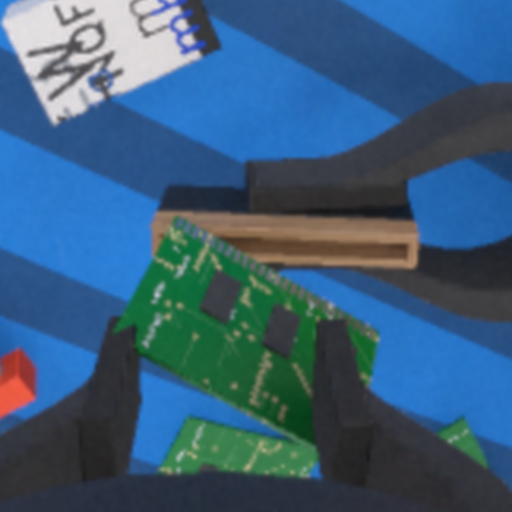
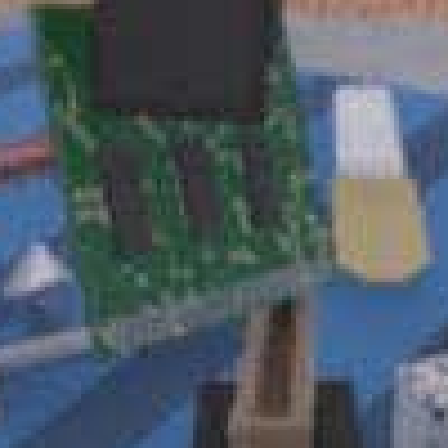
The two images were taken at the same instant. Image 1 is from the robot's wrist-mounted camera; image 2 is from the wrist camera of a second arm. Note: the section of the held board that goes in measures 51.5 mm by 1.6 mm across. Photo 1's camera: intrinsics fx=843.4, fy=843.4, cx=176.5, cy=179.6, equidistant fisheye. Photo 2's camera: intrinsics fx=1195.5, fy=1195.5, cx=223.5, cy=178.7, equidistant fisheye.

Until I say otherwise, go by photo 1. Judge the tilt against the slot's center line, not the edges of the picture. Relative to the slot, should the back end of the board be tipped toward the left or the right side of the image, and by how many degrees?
Toward the right side, 9 degrees

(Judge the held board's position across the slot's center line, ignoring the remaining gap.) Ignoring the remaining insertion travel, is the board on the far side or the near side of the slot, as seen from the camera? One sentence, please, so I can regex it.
It is on the far side.

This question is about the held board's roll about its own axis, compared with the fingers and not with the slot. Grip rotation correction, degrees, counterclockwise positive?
+27°

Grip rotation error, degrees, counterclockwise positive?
-27°

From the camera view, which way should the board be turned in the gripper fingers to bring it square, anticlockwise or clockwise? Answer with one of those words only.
anticlockwise

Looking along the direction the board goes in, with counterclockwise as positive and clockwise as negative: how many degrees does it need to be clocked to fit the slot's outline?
29°

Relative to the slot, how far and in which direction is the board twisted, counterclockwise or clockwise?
It's twisted 29° clockwise.

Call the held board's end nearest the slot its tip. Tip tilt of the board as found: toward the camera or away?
As found, the tip is tilted 11° toward the camera.
